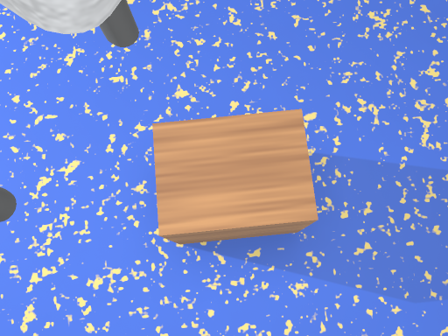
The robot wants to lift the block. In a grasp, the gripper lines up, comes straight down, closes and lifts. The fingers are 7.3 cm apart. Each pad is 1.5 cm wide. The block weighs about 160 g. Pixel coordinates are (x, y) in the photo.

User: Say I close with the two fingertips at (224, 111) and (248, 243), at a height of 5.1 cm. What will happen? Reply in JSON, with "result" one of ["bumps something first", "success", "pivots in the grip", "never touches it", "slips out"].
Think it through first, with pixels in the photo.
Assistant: Way in: clear.
The fingers overlap it by 0.8 cm from their tips.
Width at the pads: 5.8 cm
Once gripped, the pads press on it about 5° from head-on.
Weight: about 160 g
Center of mass: (233, 184), 0.1 cm horizontally from the middle of where it's gripped
The pads can hold that.
Answer: {"result": "success"}
